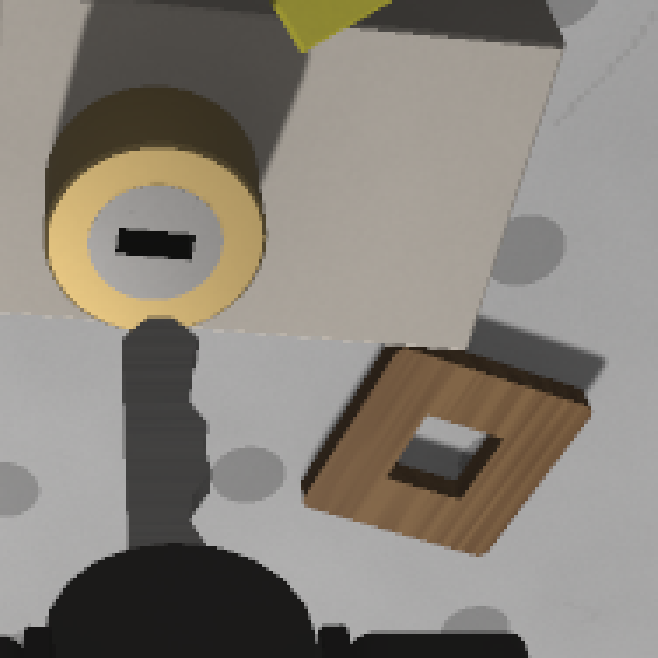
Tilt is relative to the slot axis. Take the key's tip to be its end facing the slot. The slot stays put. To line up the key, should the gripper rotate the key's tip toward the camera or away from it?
Rotate the tip 2° away from the camera.
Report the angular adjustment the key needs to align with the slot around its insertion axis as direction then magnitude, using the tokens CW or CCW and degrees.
CW 6
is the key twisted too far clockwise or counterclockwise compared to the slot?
counterclockwise
